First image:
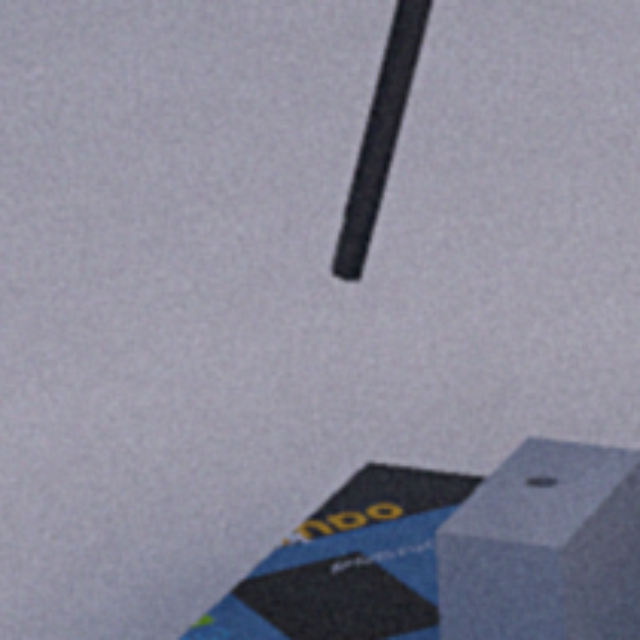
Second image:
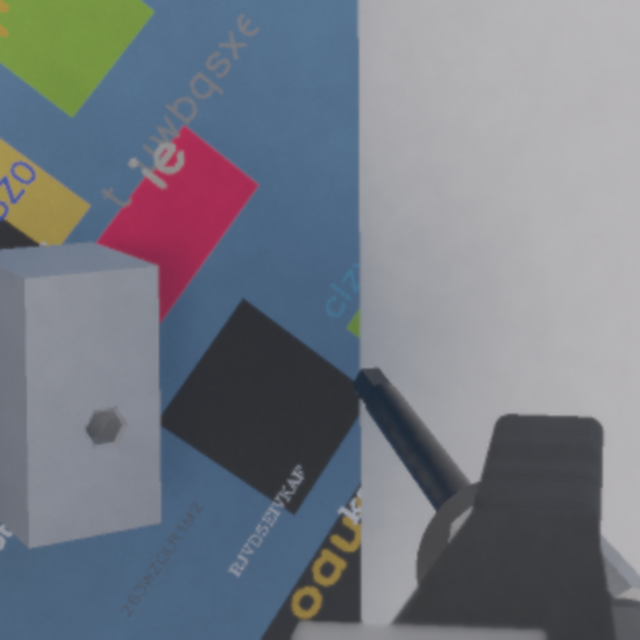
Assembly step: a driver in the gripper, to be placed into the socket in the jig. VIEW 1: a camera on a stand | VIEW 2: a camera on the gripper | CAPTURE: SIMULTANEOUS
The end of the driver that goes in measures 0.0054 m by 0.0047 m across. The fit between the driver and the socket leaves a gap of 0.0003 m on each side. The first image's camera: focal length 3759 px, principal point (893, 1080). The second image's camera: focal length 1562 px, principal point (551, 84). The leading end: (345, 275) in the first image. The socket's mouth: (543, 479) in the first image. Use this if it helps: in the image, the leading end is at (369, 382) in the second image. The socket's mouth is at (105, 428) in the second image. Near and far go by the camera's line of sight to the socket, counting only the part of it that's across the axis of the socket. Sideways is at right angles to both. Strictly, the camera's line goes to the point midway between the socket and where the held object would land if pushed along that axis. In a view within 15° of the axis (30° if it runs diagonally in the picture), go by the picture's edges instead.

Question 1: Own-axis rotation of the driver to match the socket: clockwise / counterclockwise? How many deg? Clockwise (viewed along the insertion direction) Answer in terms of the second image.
0°

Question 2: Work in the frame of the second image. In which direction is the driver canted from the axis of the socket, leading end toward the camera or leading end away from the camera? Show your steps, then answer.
Leading end at (369, 382)
50 mm back along its center line: (452, 495)
If it were straight, that would be at (561, 460)
The difference has a component of 72.5 px toward the camera
At about 6.55 px/mm, that's 72.5 / 6.55 = 11.1 mm
Its rear end leans asin(11.1 / 50) = 13° that way, so its leading end points away from the camera
Final answer: Away

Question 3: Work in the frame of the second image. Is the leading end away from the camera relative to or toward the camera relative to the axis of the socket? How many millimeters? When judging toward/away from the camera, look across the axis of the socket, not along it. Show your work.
The second image: leading end at (369, 382), socket at (105, 428)
The first image: leading end at (345, 275), socket at (543, 479)
Let g be the gap along the axis, d the offset away from the second image's camera, and s the offset downward in the second image
s ≈ -23.9 mm
In the second image it looks 28.6 mm out along the axis: 0.4 g + 0.91 d + 0.1 s = 28.6
In the first image it looks 32.7 mm out along the axis: 0.92 g + 0.31 d + 0.23 s = 32.7
Solving: g = 35.3 mm, d = 18.6 mm
Final answer: 18.6 mm away

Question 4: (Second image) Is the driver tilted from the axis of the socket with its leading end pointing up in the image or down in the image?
Up

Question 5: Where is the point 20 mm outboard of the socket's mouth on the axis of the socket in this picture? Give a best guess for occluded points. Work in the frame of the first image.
(539, 364)

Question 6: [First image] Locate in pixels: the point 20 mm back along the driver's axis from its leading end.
(374, 160)

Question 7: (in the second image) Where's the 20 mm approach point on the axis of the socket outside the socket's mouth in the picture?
(151, 457)

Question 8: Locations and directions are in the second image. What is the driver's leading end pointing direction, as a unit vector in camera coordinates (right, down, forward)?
[-0.31, -0.09, 0.95]

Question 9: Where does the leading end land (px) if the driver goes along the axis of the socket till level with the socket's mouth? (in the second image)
(270, 342)

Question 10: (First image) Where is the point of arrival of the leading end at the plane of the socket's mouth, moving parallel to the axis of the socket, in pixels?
(358, 482)

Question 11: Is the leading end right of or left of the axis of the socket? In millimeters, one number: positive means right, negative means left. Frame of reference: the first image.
-30.3

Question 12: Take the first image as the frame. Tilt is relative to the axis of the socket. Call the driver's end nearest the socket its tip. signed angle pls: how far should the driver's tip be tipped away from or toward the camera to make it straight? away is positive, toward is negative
-4°
